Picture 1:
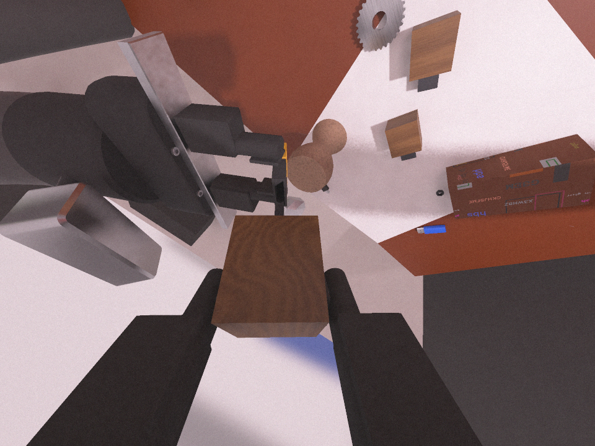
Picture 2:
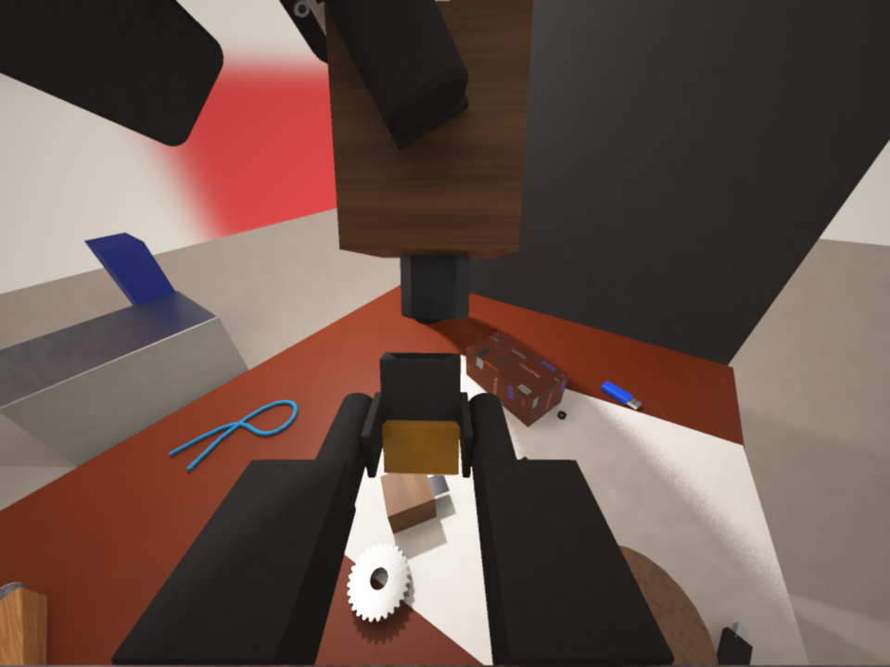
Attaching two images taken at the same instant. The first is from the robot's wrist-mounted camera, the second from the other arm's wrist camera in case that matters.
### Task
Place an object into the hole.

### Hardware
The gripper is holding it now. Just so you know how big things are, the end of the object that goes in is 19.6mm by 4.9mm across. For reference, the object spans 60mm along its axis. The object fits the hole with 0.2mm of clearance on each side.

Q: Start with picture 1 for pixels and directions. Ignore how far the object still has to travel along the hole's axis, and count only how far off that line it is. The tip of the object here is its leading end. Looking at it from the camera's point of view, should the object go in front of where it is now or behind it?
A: front
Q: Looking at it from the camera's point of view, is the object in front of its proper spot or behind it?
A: behind
